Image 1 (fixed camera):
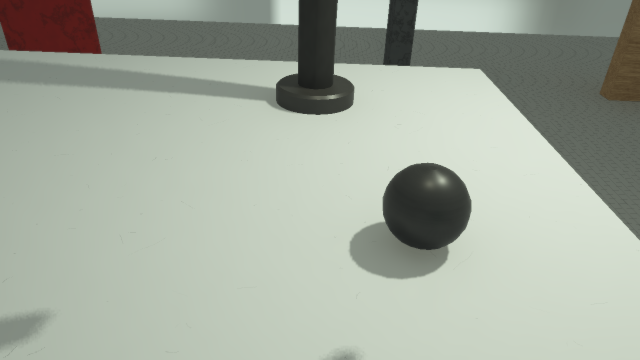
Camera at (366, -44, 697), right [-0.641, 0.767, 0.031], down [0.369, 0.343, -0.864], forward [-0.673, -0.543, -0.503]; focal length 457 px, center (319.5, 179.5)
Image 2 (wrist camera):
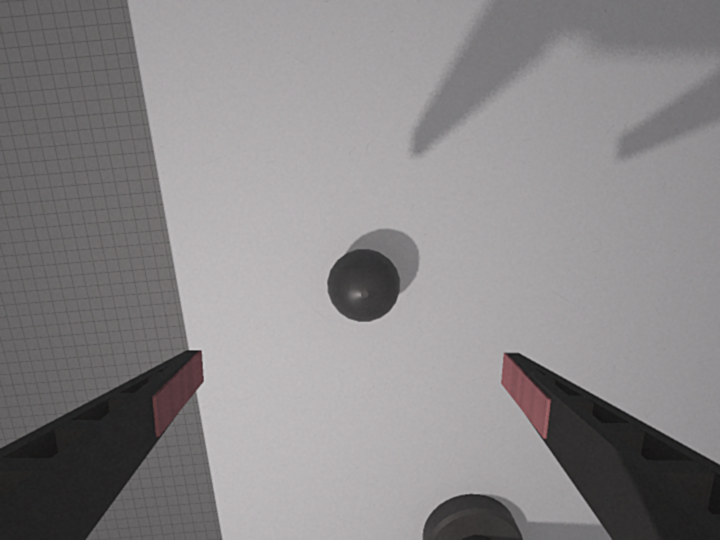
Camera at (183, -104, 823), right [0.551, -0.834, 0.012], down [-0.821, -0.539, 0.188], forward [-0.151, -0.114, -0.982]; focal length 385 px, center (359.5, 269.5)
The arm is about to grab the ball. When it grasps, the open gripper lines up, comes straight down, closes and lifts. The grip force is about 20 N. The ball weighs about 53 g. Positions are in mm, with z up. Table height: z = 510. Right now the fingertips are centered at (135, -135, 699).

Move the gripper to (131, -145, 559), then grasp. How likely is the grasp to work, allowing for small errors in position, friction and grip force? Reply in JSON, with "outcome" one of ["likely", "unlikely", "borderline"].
{"outcome": "unlikely"}
